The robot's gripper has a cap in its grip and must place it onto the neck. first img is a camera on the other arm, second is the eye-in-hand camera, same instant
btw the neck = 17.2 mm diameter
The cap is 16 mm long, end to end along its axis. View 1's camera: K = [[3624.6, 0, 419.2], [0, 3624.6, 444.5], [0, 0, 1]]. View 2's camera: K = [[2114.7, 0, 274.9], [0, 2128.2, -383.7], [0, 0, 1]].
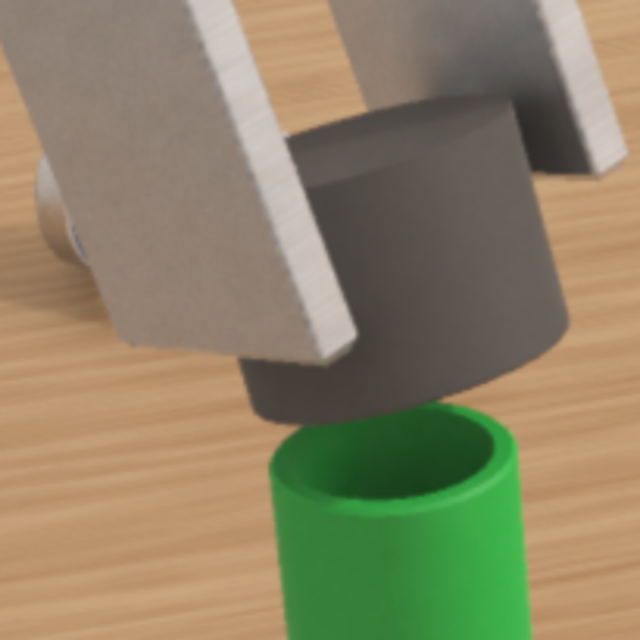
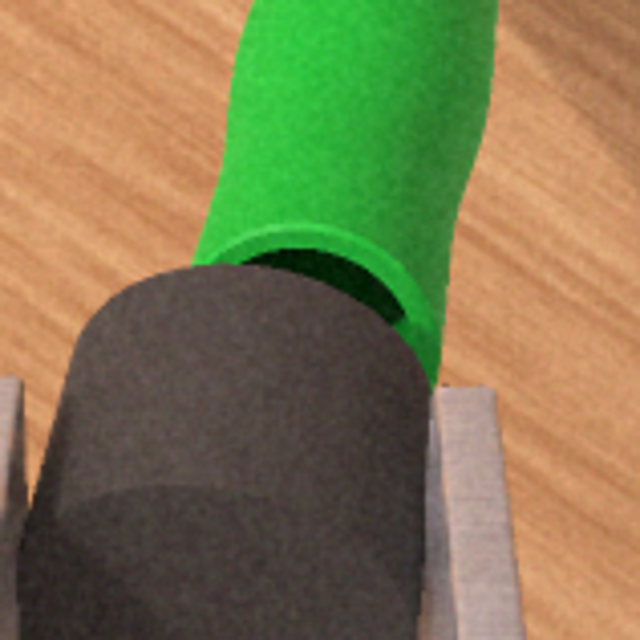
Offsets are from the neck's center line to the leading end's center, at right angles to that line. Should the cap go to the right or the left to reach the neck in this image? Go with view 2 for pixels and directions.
The right

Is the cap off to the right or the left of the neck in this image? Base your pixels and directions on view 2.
The left

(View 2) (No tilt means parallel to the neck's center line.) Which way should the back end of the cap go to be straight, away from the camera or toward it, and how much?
Toward the camera, 15 degrees.

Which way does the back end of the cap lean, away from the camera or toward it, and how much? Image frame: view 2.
Away from the camera, 15 degrees.

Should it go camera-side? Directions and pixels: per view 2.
Yes.
